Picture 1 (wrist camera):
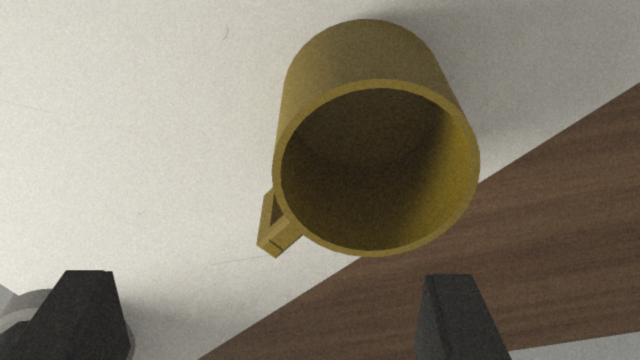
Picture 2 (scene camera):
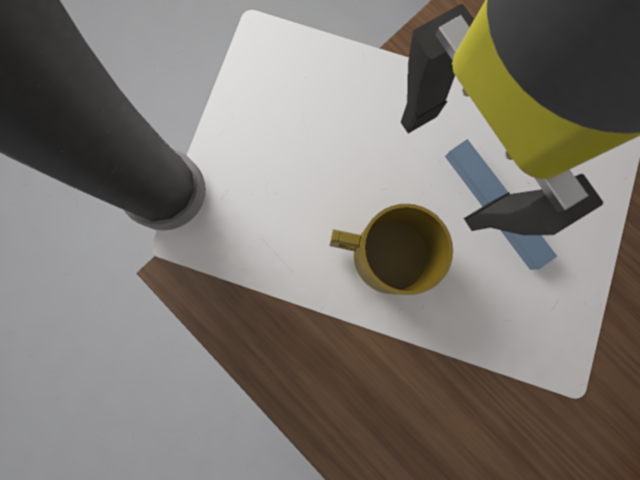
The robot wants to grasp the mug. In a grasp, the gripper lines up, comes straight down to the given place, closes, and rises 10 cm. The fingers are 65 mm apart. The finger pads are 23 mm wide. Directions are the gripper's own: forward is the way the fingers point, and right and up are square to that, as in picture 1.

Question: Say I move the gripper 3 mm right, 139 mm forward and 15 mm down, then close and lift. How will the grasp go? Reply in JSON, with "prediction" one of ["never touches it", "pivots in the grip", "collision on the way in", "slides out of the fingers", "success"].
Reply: {"prediction": "success"}

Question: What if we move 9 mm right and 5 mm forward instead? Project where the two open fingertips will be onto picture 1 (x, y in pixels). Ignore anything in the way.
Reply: (168, 295) and (454, 298)

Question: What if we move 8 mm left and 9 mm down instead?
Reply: (92, 337) and (377, 340)

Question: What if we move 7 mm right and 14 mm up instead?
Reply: (143, 261) and (458, 264)

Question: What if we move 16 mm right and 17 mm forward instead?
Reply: (210, 259) and (474, 262)

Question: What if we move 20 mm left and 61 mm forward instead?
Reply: (118, 166) and (326, 169)

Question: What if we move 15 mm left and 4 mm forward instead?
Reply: (63, 297) and (352, 300)

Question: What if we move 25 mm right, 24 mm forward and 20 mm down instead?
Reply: (252, 301) and (488, 304)
